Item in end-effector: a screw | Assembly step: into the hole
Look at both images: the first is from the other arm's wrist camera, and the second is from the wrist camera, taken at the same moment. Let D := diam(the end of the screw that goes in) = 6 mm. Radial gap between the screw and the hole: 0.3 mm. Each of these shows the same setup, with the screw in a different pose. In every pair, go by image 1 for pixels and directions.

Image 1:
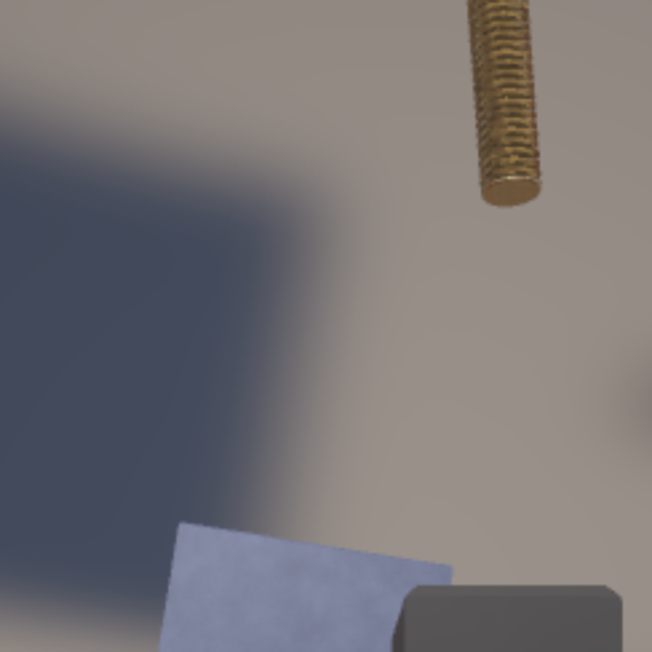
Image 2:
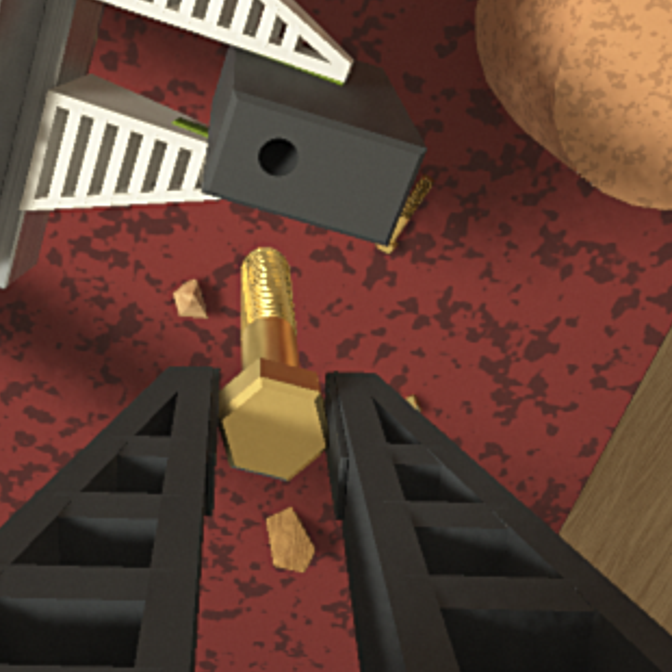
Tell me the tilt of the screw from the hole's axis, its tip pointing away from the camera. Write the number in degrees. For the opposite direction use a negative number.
1.5

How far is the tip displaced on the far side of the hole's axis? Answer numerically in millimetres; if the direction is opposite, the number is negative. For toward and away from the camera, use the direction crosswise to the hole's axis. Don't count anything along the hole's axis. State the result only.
-1.9

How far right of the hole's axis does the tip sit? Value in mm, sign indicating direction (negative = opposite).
2.5
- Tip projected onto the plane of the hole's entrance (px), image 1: [516, 596]
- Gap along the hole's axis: 38.8 mm

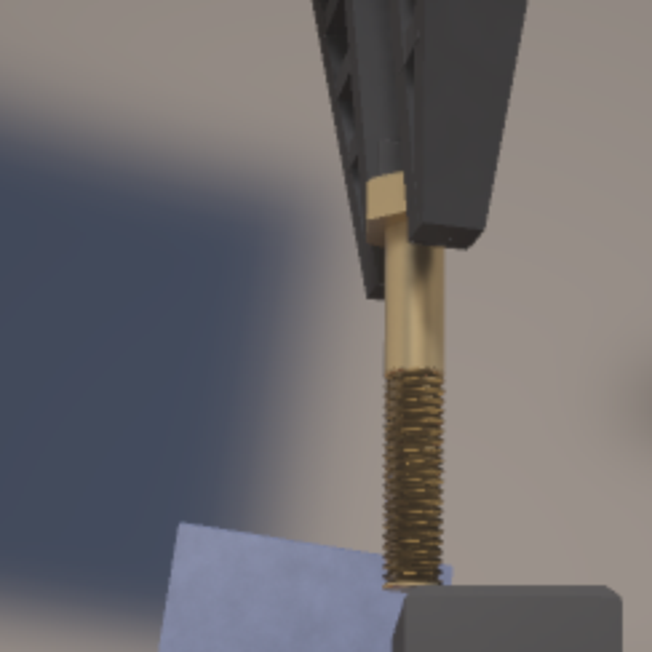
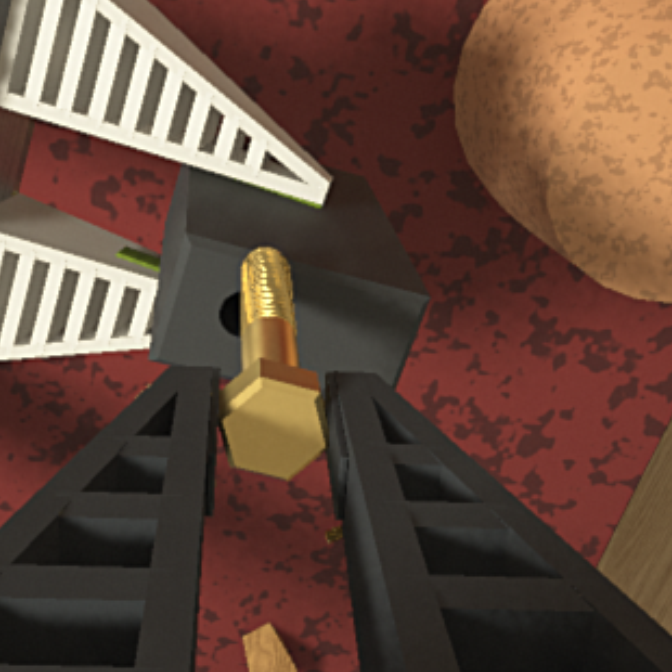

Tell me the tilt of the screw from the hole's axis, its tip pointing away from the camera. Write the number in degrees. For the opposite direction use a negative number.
2.1

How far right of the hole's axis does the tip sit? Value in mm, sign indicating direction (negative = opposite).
-7.1
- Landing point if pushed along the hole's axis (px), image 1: [412, 600]
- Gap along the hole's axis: 1.0 mm

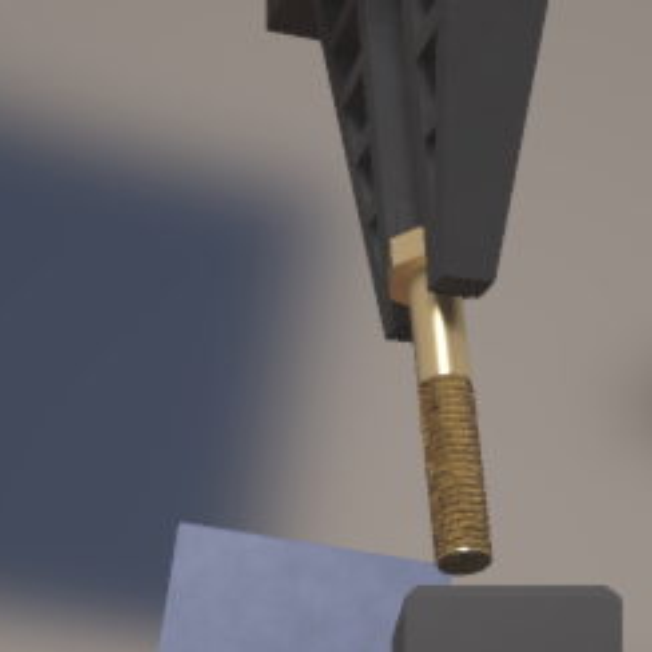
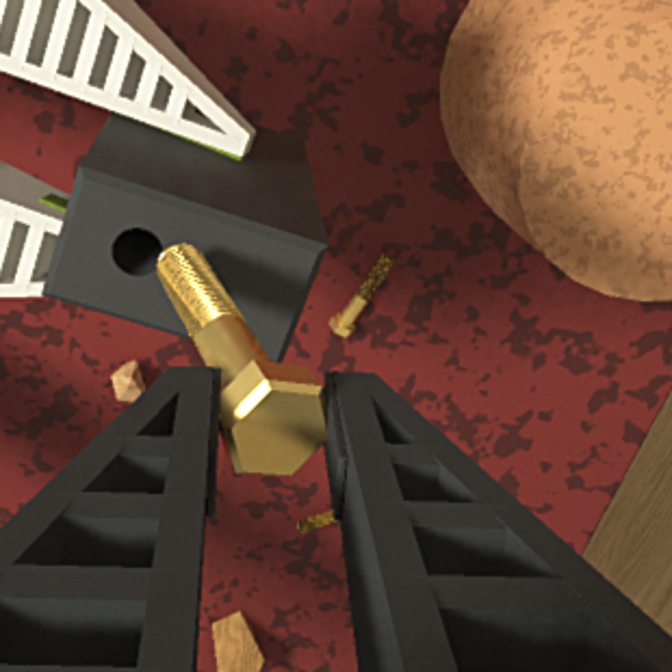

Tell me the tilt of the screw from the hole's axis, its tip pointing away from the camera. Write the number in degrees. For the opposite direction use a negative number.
-16.0

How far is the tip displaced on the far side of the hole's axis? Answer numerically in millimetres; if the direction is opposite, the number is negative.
5.2

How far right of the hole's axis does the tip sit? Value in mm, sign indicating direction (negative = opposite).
-2.3
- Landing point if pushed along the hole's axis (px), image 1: [464, 607]
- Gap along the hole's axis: 4.4 mm

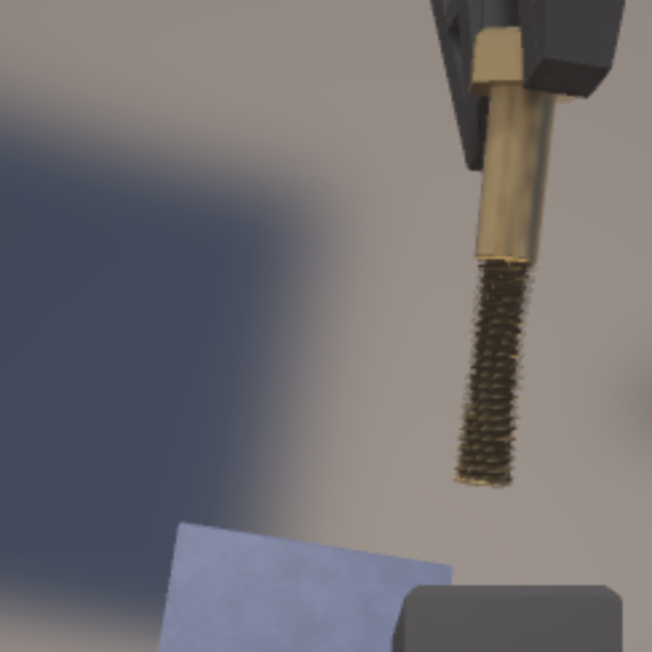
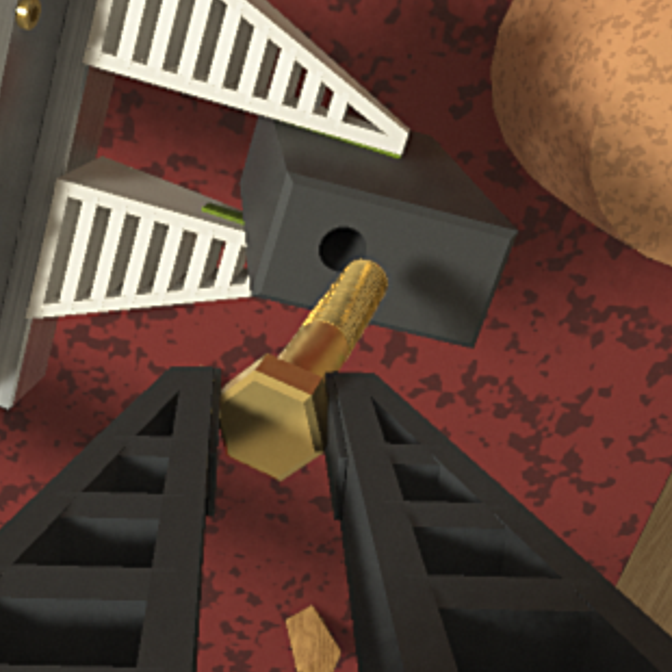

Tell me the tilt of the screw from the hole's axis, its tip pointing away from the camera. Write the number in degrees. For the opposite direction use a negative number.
20.7

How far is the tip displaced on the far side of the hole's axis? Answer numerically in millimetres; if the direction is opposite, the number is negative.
1.3

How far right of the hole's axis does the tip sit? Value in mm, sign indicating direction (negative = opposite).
-0.5
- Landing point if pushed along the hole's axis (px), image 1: [483, 601]
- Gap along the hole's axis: 11.5 mm

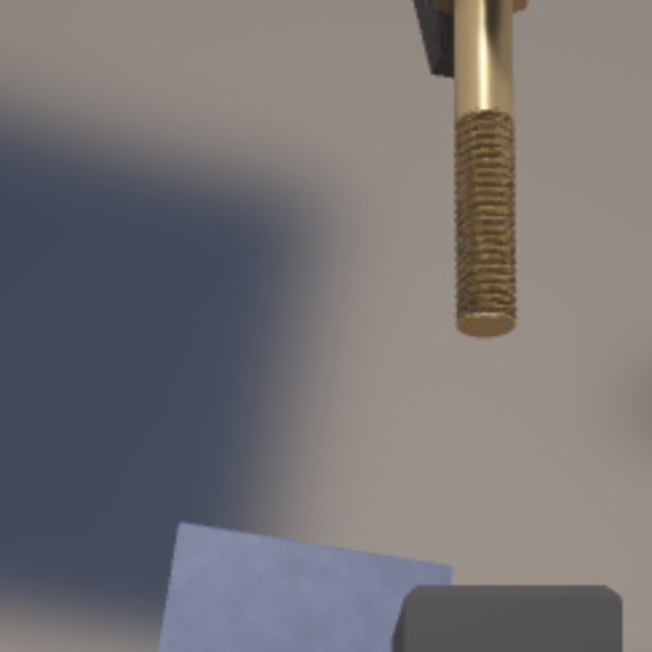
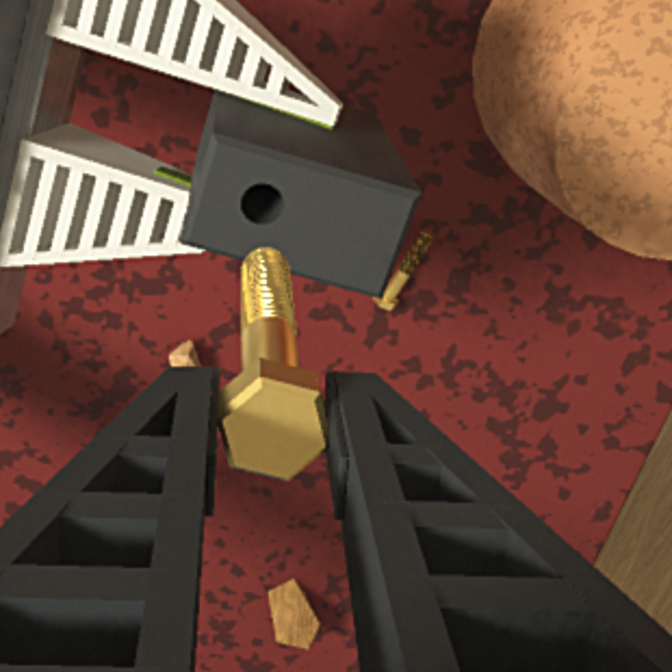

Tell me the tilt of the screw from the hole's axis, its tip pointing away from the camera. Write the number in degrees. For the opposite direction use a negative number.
0.0

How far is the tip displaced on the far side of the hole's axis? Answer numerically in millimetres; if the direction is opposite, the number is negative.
0.0

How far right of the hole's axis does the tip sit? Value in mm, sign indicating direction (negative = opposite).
0.0
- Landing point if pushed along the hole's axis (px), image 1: [489, 600]
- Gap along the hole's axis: 26.4 mm
